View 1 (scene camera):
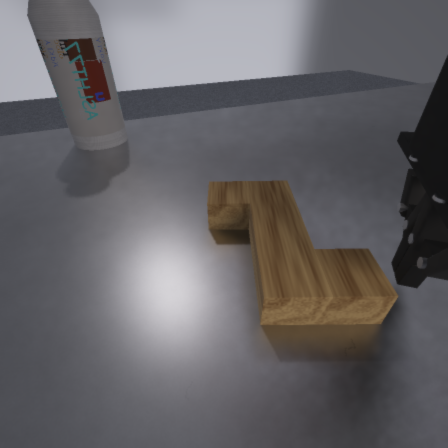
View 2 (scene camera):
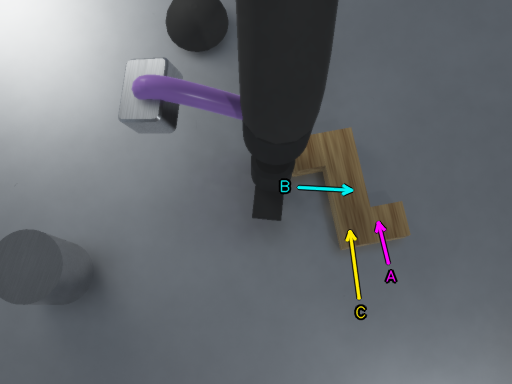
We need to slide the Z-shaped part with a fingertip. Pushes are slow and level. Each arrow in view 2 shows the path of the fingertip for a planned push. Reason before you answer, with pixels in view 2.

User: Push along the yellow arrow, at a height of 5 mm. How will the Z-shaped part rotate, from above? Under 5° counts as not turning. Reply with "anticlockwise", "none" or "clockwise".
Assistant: Center of mass: (345, 188)
Path: (359, 298) to (350, 231)
The line of the push goes through the center of mass.
That leaves almost no lever to turn it.
Answer: none
